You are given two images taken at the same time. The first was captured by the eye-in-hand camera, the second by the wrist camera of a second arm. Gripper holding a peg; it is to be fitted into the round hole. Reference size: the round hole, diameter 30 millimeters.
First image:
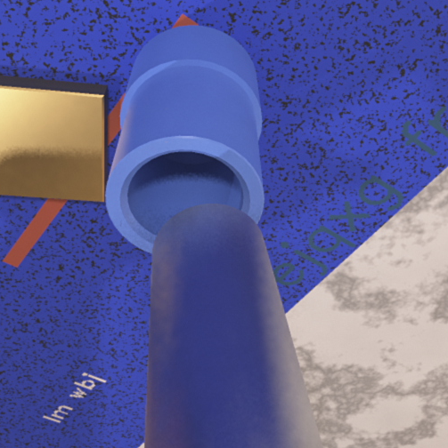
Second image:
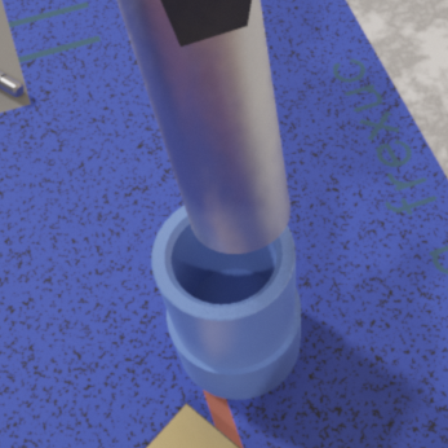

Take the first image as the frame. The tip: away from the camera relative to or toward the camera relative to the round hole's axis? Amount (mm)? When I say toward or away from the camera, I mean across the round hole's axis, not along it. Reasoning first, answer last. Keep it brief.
The first image: tip at (209, 252), round hole at (185, 203)
The second image: tip at (240, 213), round hole at (223, 253)
Let g be the gap along the axis, d the offset away from the first image's camera, and s the offset to the right in the first image
s ≈ 6.4 mm
In the first image it looks 11.4 mm out along the axis: 0.63 g + 0.78 d - 0.03 s = 11.4
In the second image it looks 9.6 mm out along the axis: 0.48 g - 0.66 d + 0.58 s = 9.6
Solving: g = 15.5 mm, d = 2.3 mm
Answer: away, 2.3 mm
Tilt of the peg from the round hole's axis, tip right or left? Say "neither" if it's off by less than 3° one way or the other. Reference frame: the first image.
left
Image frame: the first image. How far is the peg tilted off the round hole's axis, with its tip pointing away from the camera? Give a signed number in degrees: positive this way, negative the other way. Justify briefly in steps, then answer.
If it were straight, the peg would be seen about 44° from end-on
It's seen about 34° from end-on
Its back end leans 44 - 34 = 10° toward the camera, so its tip points away from the camera
Answer: +10
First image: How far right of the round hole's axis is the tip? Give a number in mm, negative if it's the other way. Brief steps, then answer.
Tip at (209, 252), round hole at (185, 203)
Gap along the axis ≈ 15.6 mm
Pushed straight in, it lands at (210, 211)
Its miss has a component of 24.7 px right
Scale that way ≈ 3.87 px/mm
Offset = 24.7 / 3.87 = 6.4 mm
Answer: +6.4
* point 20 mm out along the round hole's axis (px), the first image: (181, 258)
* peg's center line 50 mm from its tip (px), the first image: (230, 430)
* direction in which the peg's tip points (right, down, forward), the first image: [-0.15, -0.37, 0.91]
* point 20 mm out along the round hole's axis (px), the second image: (216, 217)
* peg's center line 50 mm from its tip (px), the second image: (203, 58)
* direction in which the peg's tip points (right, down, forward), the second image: [0.09, 0.58, 0.81]
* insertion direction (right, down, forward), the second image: [-0.01, 0.45, 0.90]
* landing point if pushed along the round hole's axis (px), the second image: (244, 242)
